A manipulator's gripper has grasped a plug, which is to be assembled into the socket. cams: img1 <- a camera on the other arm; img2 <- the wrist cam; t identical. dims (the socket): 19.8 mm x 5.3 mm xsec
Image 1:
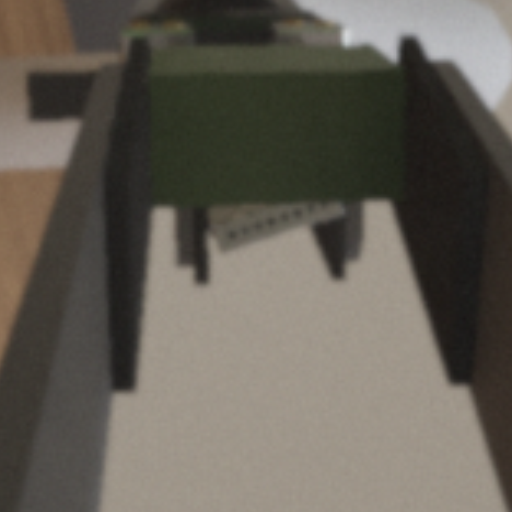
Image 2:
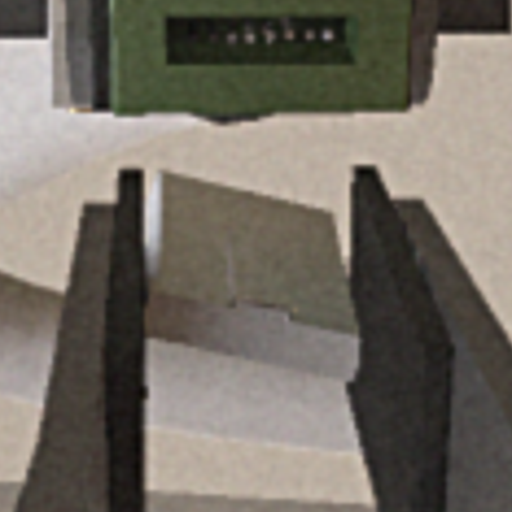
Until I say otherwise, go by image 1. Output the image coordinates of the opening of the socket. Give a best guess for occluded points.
[262, 102]
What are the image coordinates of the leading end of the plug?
[278, 219]
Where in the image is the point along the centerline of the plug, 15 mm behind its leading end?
[269, 208]
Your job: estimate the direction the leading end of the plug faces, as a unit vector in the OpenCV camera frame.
[0.08, -0.04, -1.00]
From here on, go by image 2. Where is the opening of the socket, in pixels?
[262, 40]
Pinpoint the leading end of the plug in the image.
[240, 207]
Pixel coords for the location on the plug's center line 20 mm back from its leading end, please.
[251, 313]
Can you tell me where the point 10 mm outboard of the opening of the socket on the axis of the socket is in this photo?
[269, 64]
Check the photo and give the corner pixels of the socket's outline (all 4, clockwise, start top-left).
[164, 15], [358, 14], [357, 64], [165, 65]
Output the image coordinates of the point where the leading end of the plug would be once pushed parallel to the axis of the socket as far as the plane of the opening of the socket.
[239, 201]
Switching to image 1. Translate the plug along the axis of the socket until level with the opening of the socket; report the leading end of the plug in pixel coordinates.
[279, 223]
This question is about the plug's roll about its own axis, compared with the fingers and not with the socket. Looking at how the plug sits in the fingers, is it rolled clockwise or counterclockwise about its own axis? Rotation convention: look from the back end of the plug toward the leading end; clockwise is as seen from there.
Clockwise
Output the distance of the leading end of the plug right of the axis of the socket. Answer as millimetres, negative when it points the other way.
2
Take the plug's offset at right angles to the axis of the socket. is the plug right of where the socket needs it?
yes
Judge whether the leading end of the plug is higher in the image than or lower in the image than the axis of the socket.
Lower
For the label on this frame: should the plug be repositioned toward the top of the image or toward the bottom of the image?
Top
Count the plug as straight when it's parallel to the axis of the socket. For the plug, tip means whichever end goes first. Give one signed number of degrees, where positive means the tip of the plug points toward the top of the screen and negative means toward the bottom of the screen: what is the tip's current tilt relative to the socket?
9.8
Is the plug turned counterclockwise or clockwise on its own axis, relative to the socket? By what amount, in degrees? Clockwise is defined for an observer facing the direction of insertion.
Clockwise, 16.4°
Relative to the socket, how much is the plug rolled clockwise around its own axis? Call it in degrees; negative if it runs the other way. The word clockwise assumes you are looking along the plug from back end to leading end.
16.4
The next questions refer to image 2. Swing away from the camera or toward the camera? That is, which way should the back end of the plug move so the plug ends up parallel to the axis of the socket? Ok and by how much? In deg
Toward, 9.5°
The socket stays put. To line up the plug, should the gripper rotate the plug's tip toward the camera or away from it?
Rotate the tip 9.5° away from the camera.
